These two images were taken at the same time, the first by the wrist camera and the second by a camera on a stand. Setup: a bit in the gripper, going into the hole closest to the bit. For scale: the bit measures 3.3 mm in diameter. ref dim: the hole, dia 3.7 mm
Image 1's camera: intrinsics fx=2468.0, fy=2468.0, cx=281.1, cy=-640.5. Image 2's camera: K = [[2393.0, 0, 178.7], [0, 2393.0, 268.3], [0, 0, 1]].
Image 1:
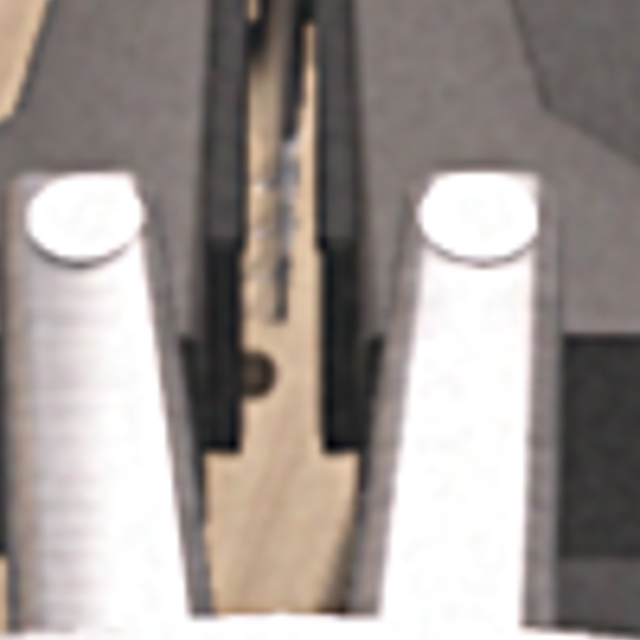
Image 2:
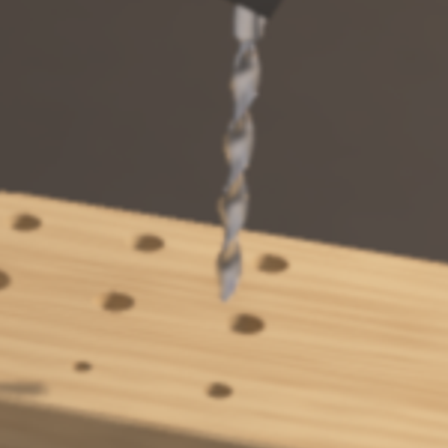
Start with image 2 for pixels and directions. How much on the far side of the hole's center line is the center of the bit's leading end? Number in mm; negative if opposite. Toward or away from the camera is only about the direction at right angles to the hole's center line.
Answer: -1
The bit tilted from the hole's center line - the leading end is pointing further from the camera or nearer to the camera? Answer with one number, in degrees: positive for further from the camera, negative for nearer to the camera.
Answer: 2
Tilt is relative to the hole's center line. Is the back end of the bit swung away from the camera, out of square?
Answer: No
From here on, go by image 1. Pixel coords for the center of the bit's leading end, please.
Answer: (265, 313)
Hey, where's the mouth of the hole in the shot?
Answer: (252, 374)
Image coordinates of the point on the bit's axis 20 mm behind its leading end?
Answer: (271, 205)
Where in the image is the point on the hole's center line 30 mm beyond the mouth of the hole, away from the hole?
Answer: (247, 219)
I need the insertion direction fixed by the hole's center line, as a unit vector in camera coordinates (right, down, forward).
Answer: [0.00, 0.64, 0.77]
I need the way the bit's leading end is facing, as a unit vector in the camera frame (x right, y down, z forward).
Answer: [-0.02, 0.63, 0.77]
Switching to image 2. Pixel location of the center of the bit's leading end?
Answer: (225, 295)
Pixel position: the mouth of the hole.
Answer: (217, 390)
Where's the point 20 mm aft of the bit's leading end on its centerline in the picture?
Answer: (238, 144)
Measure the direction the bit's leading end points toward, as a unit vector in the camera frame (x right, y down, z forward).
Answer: [-0.06, 0.86, 0.50]
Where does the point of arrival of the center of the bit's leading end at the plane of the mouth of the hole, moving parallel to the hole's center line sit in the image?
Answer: (216, 395)
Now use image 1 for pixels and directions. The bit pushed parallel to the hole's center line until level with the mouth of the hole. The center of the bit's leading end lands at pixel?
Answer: (266, 378)
